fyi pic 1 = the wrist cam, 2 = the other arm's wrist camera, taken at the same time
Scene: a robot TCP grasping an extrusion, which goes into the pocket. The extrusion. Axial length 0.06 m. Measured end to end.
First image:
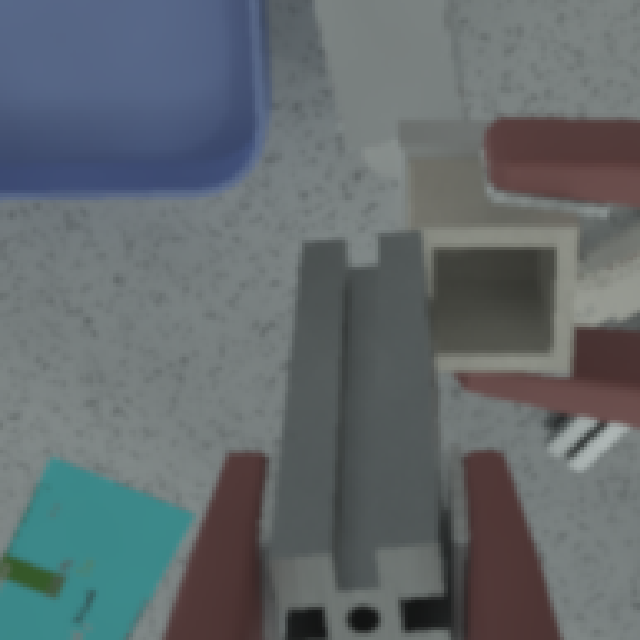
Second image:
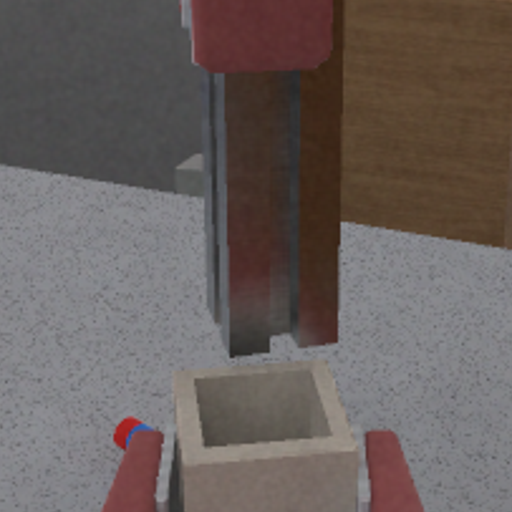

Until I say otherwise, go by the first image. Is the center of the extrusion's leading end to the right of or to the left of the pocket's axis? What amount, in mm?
15.6 mm left
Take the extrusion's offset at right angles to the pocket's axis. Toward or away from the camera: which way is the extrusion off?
Toward the camera
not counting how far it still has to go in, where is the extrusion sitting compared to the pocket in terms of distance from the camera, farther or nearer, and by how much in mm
nearer, 4.5 mm
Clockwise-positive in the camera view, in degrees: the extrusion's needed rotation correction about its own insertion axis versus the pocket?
7°
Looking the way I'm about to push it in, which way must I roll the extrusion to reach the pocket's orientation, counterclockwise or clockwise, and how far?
Clockwise, 7°.
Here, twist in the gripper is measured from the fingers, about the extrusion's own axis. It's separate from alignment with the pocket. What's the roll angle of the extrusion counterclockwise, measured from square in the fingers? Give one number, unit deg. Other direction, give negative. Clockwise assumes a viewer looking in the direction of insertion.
7
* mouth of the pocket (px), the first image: [493, 302]
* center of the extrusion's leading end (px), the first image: [369, 288]
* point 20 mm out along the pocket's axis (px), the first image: [504, 388]
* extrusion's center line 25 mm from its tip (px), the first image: [367, 400]
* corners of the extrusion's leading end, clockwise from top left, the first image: [302, 242], [422, 229], [434, 334], [318, 346]
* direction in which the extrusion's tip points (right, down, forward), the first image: [-0.01, -0.39, 0.92]
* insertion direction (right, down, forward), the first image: [-0.01, -0.39, 0.92]
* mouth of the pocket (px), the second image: [260, 406]
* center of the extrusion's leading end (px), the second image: [270, 324]
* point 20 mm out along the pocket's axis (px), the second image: [259, 265]
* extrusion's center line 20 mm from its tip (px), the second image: [269, 191]
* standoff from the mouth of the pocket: 2.9 mm
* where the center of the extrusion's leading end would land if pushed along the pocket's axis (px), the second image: [270, 342]
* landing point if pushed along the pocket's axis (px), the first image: [369, 277]
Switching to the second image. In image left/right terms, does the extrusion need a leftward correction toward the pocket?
Yes
